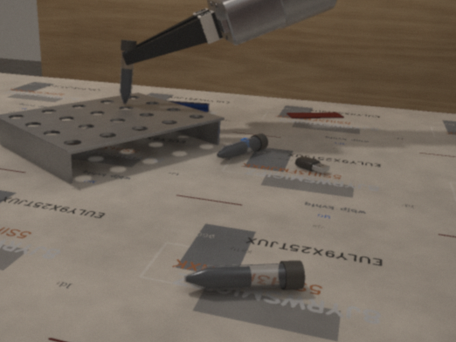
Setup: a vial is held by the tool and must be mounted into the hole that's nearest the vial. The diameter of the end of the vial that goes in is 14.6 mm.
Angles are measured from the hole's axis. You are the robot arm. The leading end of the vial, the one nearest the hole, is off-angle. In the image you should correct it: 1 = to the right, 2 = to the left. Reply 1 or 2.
1
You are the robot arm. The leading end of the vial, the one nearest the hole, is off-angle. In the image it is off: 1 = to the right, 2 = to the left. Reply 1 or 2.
2
